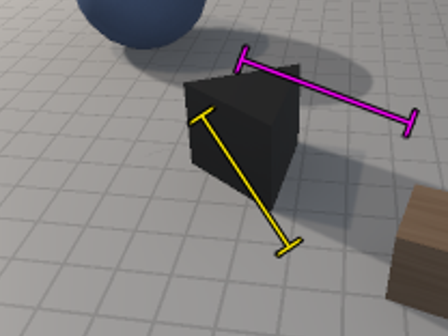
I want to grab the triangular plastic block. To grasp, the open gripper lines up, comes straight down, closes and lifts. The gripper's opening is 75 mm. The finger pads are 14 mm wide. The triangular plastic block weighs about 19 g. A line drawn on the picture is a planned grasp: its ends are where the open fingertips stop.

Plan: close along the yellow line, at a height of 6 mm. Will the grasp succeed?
Yes.
